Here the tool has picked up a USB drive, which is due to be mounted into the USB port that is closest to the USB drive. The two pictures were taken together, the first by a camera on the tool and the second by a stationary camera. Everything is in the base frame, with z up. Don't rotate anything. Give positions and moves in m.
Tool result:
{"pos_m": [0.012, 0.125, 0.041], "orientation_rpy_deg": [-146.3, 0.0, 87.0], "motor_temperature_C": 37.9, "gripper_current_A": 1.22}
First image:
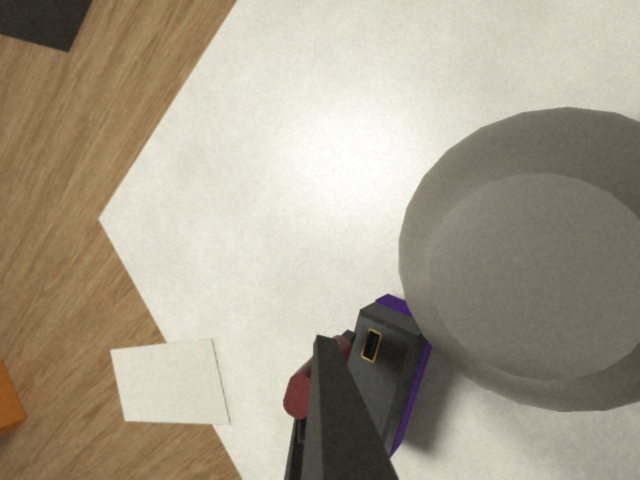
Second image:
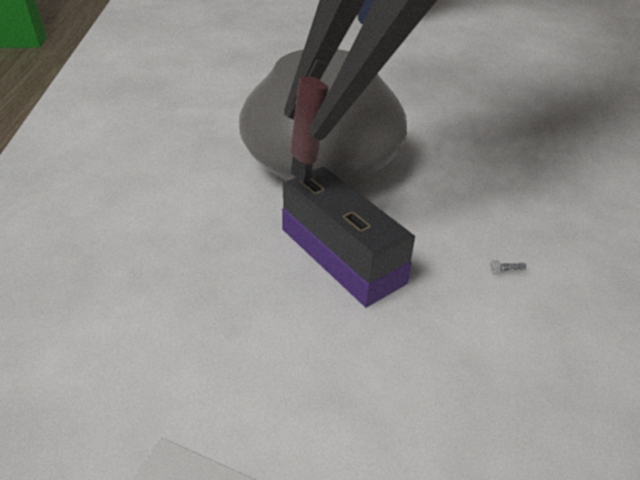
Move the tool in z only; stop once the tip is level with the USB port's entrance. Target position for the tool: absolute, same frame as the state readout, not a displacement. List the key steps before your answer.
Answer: Now at [0.012, 0.125, 0.041]
Move by [0.000, 0.000, -0.008]
x: 0.012 + 0.000 = 0.012
y: 0.125 + 0.000 = 0.125
z: 0.041 - 0.008 = 0.033
Answer: [0.012, 0.125, 0.033]
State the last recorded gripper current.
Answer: 1.22 A
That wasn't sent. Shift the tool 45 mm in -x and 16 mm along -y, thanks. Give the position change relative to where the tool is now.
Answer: [-0.045, -0.016, 0.000]
